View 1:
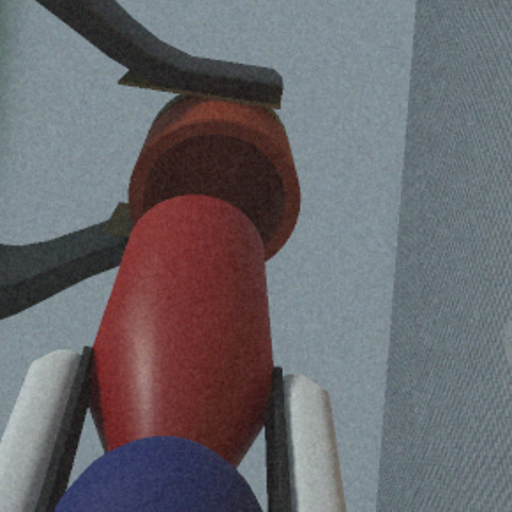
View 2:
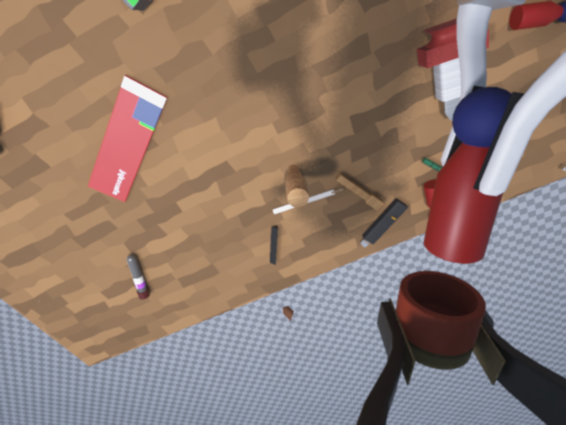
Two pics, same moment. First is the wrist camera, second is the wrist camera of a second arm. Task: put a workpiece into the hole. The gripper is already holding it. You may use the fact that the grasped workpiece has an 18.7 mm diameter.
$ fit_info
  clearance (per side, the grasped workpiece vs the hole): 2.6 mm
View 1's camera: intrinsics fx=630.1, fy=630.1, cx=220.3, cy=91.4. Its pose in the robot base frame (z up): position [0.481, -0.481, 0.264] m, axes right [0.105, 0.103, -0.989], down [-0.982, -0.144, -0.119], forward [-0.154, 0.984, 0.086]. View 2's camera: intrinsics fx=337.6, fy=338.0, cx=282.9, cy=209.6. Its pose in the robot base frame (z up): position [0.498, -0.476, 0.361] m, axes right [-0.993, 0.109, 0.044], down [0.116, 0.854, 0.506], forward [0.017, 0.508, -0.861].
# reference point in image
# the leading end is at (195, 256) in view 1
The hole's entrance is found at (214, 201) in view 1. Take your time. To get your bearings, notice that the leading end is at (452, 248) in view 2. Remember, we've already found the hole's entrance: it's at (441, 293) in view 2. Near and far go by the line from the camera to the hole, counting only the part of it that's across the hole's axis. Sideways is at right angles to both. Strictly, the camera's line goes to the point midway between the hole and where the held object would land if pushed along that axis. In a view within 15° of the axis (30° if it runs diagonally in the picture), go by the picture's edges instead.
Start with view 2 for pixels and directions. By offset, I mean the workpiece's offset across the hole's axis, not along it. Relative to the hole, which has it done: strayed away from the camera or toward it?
toward

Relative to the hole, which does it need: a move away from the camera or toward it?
away

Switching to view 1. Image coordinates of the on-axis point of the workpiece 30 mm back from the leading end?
(174, 427)

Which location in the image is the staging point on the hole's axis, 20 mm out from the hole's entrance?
(209, 264)

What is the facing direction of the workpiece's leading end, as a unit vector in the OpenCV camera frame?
[0.02, -0.26, 0.96]

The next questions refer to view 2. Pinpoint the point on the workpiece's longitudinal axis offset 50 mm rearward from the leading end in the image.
(491, 92)

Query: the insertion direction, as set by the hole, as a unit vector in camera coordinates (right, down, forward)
[0.00, 0.91, 0.42]

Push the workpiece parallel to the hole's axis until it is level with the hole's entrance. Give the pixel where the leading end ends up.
(440, 296)

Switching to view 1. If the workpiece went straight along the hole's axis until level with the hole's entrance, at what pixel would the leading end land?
(202, 194)

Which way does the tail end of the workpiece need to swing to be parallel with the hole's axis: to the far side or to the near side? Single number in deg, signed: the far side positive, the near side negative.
0

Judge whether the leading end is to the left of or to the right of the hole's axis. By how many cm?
Left, 0.2 cm

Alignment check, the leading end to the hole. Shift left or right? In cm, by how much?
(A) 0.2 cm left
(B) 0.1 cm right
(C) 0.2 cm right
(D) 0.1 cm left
C
